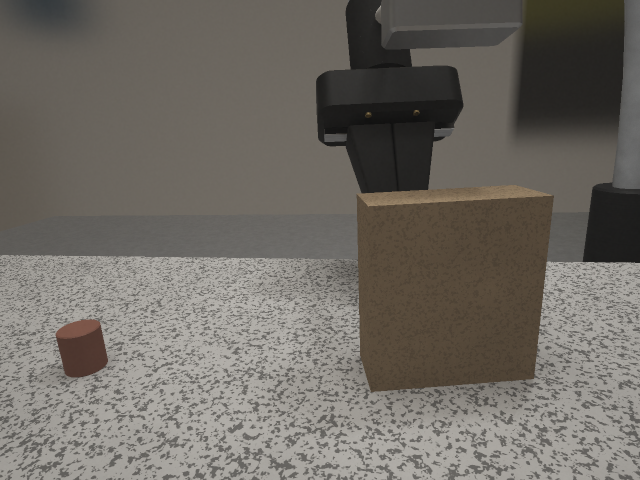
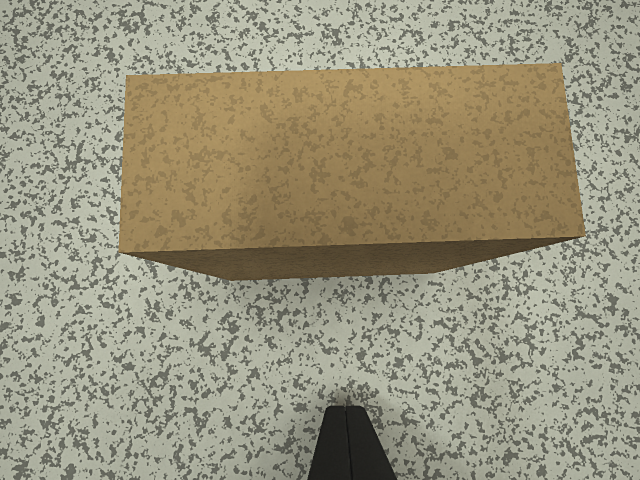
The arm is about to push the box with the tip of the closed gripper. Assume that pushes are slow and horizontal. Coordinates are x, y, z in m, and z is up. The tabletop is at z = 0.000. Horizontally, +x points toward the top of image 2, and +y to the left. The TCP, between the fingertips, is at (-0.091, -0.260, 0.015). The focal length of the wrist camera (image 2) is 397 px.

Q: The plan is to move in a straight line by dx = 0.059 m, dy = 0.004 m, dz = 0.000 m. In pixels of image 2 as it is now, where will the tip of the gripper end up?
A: (332, 244)

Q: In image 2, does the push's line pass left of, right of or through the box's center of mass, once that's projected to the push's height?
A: Through it

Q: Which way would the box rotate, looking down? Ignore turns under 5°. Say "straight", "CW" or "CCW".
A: straight
